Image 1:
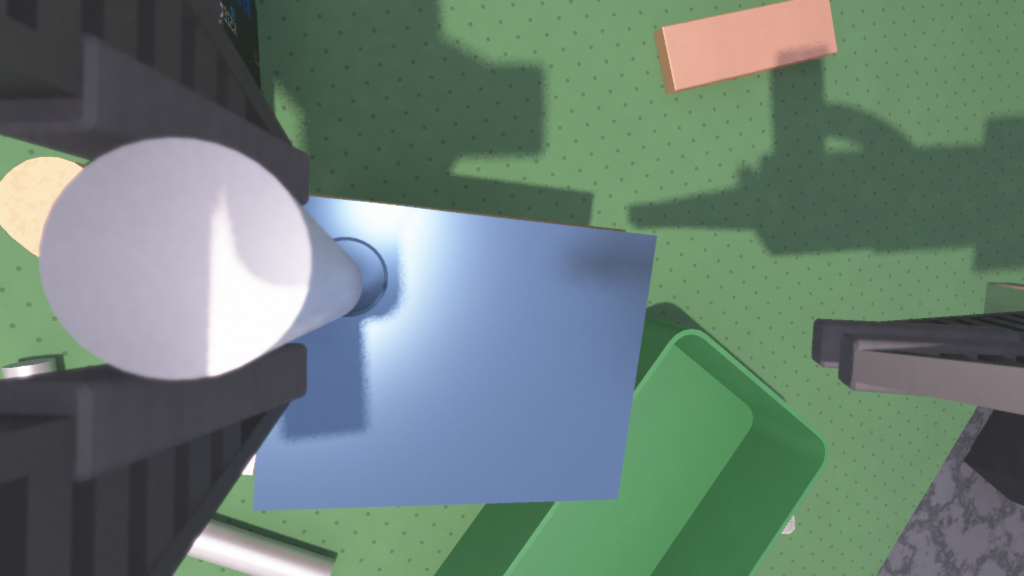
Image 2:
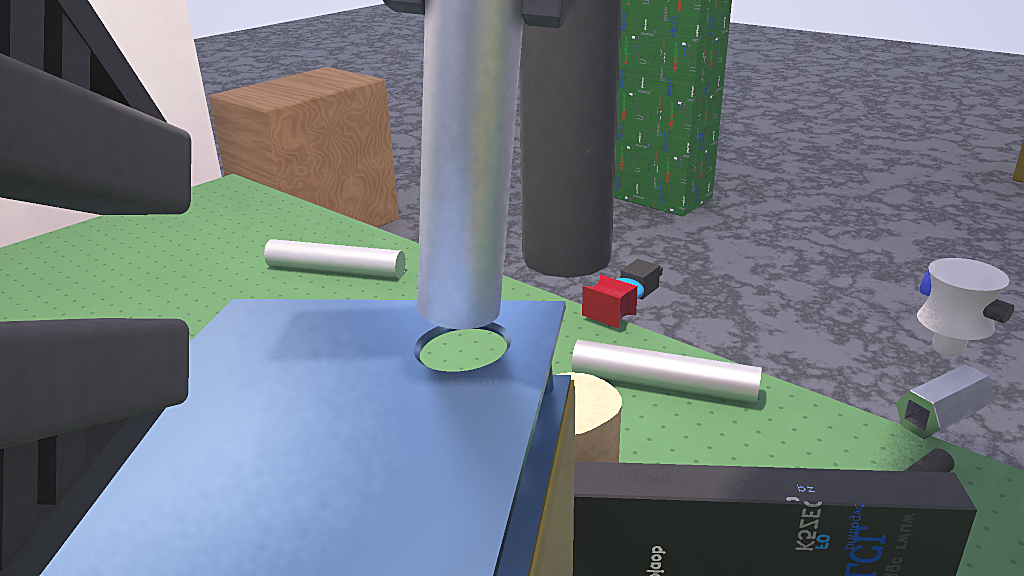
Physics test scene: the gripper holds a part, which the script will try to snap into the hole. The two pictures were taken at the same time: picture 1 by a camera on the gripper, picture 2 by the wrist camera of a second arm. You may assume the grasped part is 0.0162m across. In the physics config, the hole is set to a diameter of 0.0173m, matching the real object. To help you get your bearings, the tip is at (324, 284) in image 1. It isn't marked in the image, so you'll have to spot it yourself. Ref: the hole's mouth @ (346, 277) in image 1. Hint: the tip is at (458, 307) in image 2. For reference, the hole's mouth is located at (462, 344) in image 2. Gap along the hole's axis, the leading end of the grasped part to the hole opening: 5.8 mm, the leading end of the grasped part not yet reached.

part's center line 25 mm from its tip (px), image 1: (308, 281)
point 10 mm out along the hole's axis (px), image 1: (343, 283)
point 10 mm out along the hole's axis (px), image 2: (456, 299)
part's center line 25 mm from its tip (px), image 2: (465, 188)
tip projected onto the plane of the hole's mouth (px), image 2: (462, 333)
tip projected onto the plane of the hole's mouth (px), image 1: (327, 280)
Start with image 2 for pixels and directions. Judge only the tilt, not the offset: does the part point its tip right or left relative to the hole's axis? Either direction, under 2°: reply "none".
left
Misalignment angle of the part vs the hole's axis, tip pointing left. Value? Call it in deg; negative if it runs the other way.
10
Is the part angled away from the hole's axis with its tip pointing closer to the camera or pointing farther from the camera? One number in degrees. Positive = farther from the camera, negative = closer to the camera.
2
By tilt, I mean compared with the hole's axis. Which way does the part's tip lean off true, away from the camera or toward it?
Away
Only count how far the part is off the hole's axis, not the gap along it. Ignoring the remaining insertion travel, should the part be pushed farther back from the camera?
No.
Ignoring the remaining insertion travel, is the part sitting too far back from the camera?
Yes.
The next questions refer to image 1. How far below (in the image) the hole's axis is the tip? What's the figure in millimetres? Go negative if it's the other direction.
0.5
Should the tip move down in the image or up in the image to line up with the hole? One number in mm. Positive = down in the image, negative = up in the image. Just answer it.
-0.5
